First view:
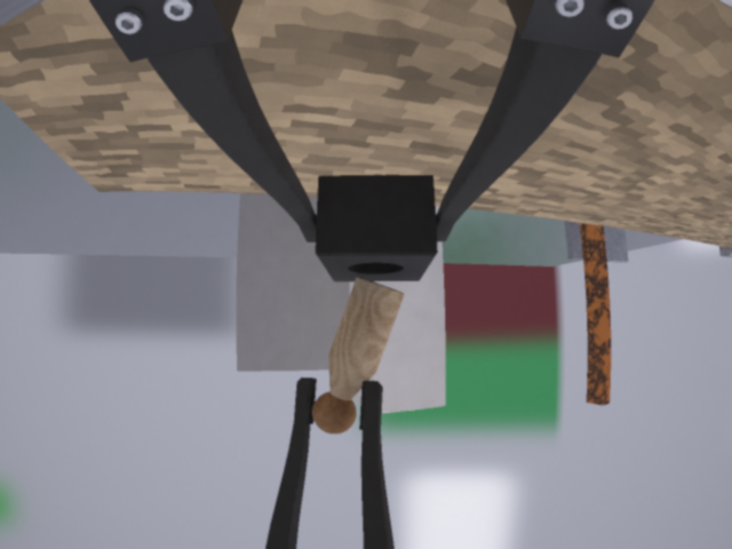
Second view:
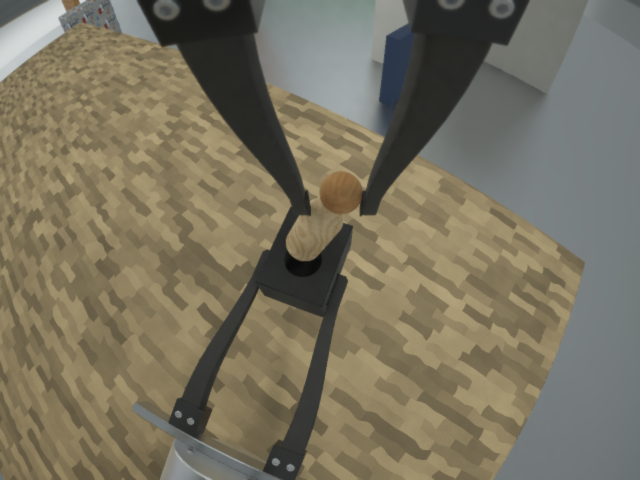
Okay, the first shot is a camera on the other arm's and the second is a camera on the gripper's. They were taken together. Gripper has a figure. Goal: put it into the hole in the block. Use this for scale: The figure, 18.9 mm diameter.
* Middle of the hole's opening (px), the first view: (375, 268)
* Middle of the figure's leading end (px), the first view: (380, 284)
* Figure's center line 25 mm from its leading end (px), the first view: (358, 348)
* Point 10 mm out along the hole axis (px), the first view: (375, 296)
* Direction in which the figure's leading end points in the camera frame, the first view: [0.34, -0.94, 0.06]
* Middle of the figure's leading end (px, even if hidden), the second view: (303, 244)
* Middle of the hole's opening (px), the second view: (303, 258)
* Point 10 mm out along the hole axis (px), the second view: (301, 251)
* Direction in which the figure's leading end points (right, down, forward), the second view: [-0.33, 0.41, 0.85]
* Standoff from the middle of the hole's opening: 4.9 mm
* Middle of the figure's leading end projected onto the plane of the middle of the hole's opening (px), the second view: (304, 248)
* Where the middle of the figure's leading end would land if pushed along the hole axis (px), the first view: (380, 271)

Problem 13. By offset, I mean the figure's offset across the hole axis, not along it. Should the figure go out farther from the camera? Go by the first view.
No

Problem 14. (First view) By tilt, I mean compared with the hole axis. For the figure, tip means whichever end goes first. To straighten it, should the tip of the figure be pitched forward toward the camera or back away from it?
The tip should be pitched back away from the camera.
